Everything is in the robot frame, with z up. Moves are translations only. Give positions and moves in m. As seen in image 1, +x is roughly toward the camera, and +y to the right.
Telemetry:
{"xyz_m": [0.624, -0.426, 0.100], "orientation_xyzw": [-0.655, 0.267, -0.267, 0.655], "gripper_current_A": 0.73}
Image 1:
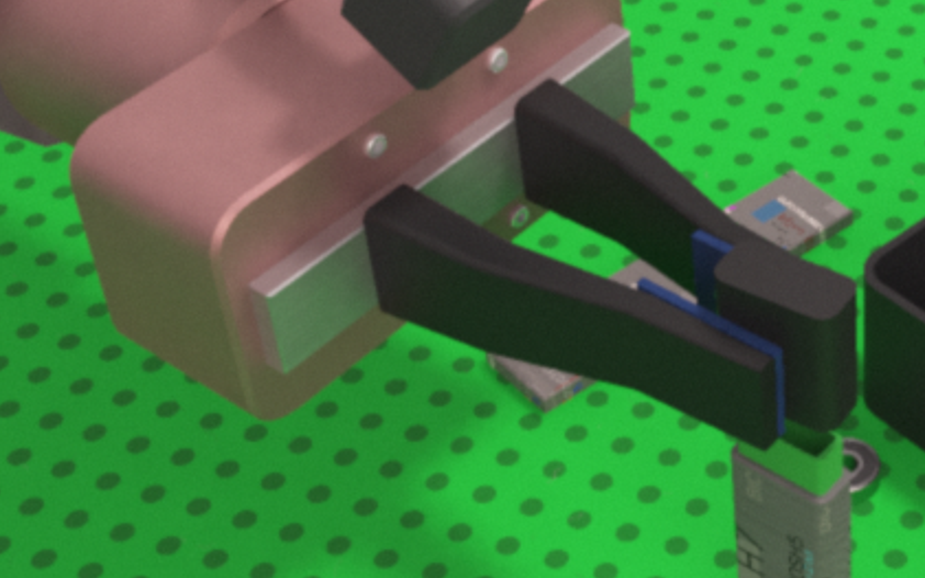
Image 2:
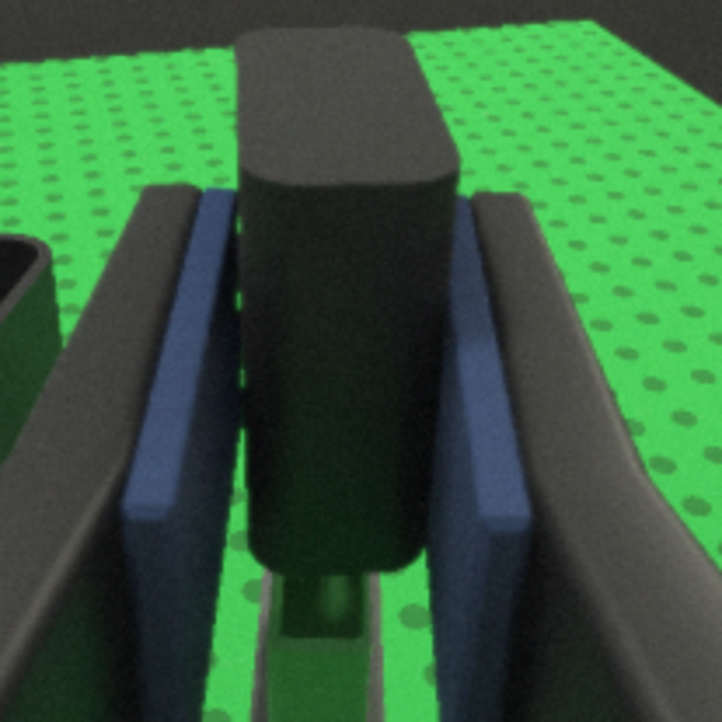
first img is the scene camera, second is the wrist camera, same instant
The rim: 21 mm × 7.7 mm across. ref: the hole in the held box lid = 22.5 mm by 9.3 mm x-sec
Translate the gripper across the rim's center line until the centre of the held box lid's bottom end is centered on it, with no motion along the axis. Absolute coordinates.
[0.624, -0.426, 0.100]
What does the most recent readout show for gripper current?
0.73 A
